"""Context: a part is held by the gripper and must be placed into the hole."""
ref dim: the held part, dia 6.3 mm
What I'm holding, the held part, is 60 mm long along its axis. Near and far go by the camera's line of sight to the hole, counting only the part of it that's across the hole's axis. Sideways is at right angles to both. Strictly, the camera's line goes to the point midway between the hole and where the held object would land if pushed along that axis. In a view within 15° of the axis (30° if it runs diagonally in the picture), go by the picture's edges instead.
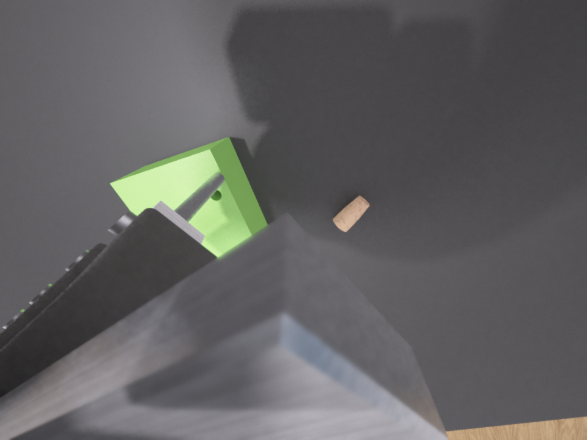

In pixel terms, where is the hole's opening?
(215, 195)
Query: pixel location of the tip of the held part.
(218, 178)
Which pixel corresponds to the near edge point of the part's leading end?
(222, 174)
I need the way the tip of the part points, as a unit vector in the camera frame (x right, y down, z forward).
[0.06, -0.50, 0.86]
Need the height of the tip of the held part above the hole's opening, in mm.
1.4 mm
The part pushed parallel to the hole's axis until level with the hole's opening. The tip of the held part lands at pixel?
(219, 177)
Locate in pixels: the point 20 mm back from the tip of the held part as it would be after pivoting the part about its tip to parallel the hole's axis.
(202, 195)
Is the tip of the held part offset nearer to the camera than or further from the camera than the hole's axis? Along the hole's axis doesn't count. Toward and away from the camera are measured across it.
nearer
